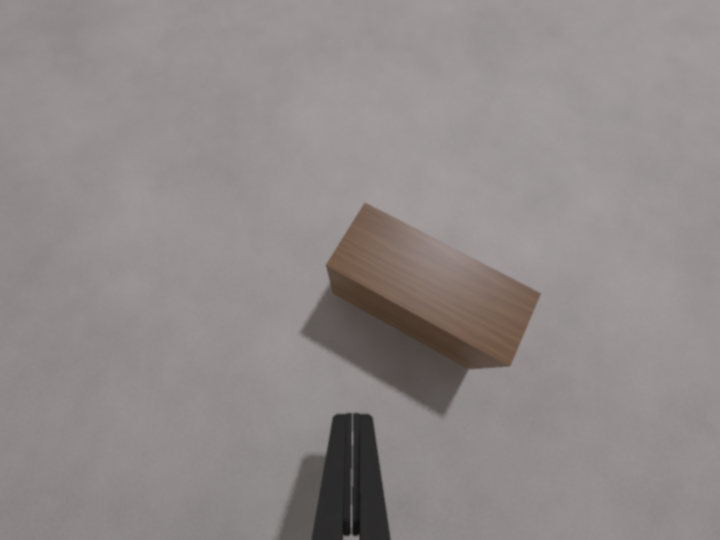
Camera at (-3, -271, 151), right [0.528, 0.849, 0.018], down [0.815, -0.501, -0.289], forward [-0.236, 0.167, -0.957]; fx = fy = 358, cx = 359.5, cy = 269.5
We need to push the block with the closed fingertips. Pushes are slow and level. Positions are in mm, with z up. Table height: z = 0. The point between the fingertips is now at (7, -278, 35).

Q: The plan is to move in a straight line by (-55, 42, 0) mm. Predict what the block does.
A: It slides, and turns clockwise by about 40° (seen from above).

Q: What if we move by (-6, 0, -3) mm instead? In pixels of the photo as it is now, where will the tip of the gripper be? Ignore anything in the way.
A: (341, 401)
